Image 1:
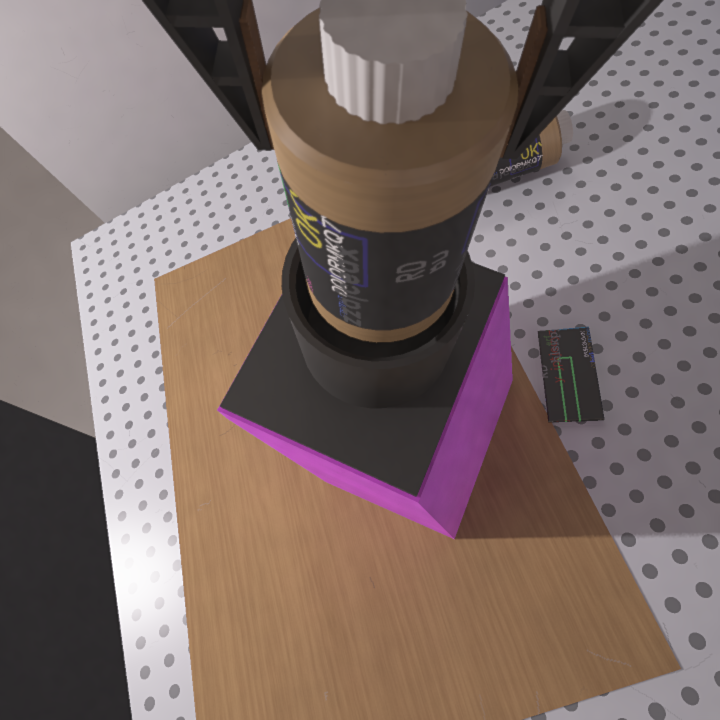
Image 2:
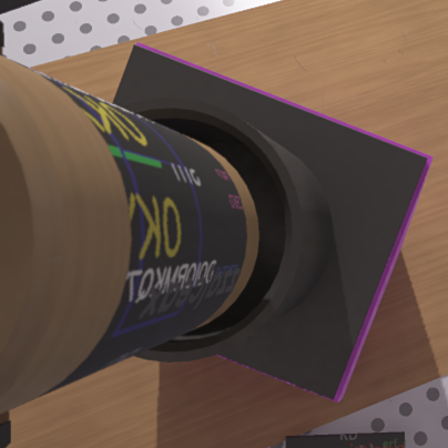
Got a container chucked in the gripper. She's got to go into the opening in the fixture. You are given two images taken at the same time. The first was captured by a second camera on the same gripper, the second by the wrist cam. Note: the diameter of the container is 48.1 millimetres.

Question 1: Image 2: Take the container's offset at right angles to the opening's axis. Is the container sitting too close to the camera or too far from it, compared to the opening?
Too far

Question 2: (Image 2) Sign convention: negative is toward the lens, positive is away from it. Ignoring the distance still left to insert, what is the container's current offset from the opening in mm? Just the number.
1.1

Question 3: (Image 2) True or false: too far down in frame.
True
